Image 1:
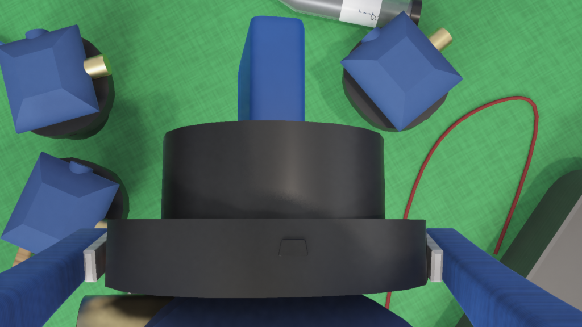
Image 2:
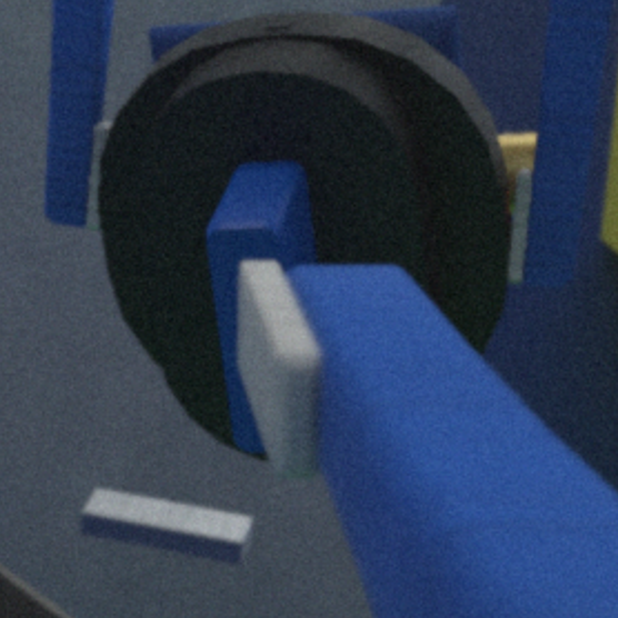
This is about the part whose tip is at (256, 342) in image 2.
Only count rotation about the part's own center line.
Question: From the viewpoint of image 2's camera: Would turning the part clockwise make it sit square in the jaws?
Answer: yes
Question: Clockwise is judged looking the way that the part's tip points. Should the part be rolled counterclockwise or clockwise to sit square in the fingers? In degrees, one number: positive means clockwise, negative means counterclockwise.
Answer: -10
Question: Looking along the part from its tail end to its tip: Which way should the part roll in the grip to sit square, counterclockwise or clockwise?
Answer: counterclockwise
